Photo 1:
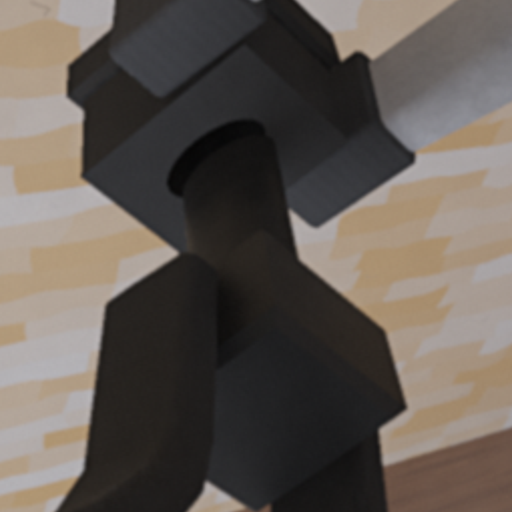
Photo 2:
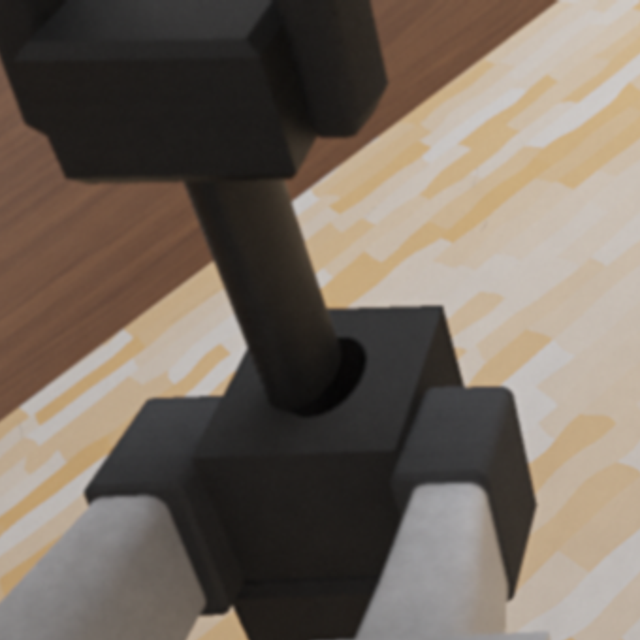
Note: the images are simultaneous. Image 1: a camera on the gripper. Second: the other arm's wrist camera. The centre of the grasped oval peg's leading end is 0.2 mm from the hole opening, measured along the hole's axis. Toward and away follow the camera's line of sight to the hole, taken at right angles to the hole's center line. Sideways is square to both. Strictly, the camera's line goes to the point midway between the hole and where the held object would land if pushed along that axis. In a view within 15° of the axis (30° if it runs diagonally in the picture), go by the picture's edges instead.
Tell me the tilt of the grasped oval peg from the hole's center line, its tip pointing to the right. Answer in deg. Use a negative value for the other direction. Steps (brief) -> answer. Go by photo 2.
Tip at x=305, y=375
30 mm back along its center line: x=195, y=67
If it were straight, that would be at x=195, y=67
The difference has a component of 0.2 px to the right
At about 13.68 px/mm, that's 0.2 / 13.68 = 0.0 mm
Its back end leans asin(0.0 / 30) = 0° that way
So: 0

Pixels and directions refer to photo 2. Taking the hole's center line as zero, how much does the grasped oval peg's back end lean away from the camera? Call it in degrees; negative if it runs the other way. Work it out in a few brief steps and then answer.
Tip at x=305, y=375
30 mm back along its center line: x=195, y=67
If it were straight, that would be at x=195, y=67
The difference has a component of 0.2 px further from the camera
At about 5.02 px/mm, that's 0.2 / 5.02 = 0.0 mm
Its back end leans asin(0.0 / 30) = 0° that way
So: 0

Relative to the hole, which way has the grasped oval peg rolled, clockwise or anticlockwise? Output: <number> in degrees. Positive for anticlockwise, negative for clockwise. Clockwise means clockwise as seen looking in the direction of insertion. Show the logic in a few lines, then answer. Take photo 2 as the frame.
Across its tip, its midline runs from x=277, y=376 to x=333, y=374
Matched to the hole, that would run from x=277, y=376 to x=333, y=374
So it's rolled about 0°
So: 0

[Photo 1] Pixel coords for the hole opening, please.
x=216, y=159

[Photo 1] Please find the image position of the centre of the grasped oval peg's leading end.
x=228, y=168

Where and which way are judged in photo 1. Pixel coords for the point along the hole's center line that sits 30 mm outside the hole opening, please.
x=243, y=364

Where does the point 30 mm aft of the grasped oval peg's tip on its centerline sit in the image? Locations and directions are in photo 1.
x=258, y=375

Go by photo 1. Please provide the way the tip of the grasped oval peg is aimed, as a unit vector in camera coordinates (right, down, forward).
[-0.13, -0.49, 0.86]

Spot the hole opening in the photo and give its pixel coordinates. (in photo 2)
x=326, y=375

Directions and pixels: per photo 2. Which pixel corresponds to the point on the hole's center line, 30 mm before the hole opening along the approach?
x=219, y=68

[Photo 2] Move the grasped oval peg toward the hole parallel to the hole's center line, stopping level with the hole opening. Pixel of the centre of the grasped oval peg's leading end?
x=305, y=377

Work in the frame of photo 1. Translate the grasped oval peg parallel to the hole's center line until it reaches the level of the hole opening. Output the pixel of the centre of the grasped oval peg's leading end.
x=228, y=168
